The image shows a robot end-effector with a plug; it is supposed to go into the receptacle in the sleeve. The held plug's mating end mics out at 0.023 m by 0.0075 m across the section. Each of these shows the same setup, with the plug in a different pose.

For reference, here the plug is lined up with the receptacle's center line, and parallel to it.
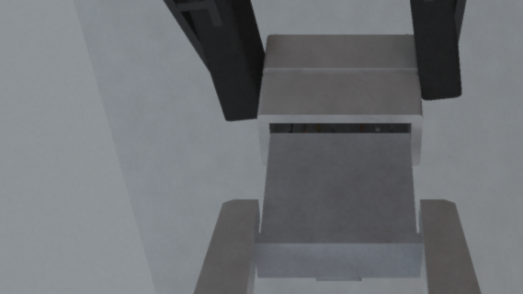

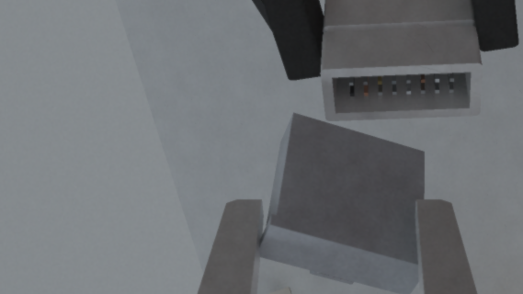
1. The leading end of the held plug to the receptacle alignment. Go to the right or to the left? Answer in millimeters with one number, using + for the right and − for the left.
+9

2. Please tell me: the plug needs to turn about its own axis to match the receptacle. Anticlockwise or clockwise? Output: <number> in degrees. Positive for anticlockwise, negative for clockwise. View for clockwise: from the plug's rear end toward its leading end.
+23

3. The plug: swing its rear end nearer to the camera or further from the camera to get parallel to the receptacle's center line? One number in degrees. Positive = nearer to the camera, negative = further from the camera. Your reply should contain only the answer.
+2

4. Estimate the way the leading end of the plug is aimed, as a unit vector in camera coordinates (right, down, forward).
[0.06, -0.70, 0.71]

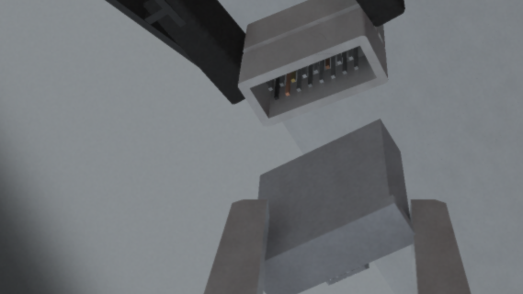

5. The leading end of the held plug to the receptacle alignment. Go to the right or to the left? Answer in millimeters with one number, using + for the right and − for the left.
-3

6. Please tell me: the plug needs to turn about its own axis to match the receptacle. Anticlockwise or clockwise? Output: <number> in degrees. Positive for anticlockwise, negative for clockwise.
-4

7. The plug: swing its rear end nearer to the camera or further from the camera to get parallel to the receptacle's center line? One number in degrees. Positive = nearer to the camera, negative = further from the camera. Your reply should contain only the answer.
-6

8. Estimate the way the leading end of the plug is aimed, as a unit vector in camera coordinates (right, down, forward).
[-0.04, -0.53, 0.85]

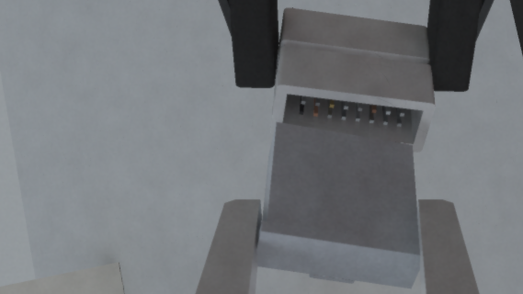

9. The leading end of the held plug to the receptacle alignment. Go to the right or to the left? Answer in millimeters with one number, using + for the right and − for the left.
+2

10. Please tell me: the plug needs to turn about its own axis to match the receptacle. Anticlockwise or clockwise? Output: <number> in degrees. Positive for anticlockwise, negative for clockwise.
+4

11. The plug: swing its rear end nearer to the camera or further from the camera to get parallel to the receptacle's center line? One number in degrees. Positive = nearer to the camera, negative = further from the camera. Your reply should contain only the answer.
-1

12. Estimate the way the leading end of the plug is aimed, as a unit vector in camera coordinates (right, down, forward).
[0.00, -0.67, 0.74]

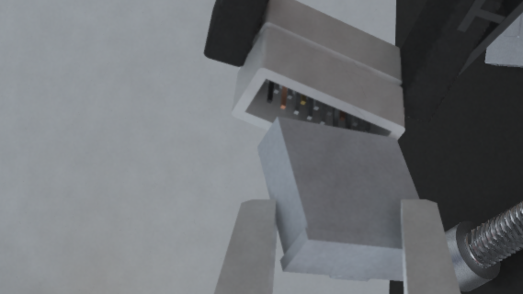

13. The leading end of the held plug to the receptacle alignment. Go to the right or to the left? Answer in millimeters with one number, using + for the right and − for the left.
-2

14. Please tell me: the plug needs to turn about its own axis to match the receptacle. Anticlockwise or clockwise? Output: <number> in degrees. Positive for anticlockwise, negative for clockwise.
0

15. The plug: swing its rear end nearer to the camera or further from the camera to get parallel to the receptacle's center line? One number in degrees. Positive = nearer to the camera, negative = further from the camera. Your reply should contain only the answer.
+7

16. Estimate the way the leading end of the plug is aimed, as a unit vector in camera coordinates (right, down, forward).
[-0.26, -0.74, 0.62]

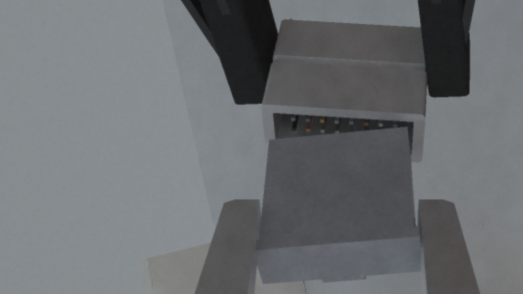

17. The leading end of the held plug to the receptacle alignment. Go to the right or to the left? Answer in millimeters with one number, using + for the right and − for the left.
0

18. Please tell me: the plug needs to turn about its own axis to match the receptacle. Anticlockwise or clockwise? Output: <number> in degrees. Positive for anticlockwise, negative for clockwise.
-7

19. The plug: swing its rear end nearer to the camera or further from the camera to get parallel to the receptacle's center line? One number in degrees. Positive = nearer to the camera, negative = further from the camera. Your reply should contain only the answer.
-5

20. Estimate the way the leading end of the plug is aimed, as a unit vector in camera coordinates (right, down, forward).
[0.00, -0.67, 0.74]

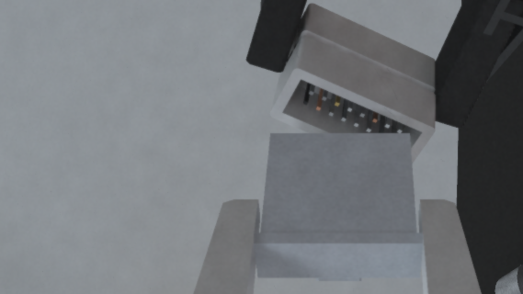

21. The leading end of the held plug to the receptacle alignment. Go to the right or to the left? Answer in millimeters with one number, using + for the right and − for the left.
+1

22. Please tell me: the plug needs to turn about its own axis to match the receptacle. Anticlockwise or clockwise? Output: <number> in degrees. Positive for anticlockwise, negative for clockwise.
-26

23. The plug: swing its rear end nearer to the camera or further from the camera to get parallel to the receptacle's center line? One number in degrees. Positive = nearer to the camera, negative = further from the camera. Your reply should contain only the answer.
+4

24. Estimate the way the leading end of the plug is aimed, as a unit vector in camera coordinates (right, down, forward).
[0.00, -0.67, 0.74]

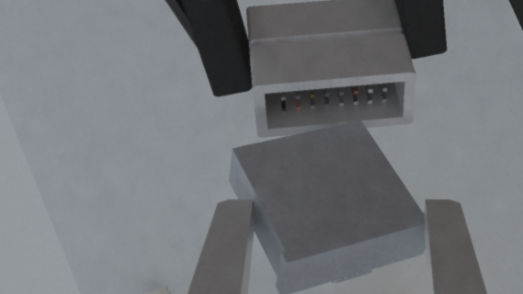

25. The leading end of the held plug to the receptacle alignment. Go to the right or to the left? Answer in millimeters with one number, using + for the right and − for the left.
+8

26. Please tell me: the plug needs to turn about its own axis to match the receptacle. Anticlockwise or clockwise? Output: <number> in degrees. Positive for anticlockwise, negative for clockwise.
+9

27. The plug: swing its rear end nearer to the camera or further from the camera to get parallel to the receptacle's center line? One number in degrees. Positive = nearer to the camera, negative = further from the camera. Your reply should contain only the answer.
+5

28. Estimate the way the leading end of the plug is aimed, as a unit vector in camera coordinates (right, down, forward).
[-0.44, -0.66, 0.61]
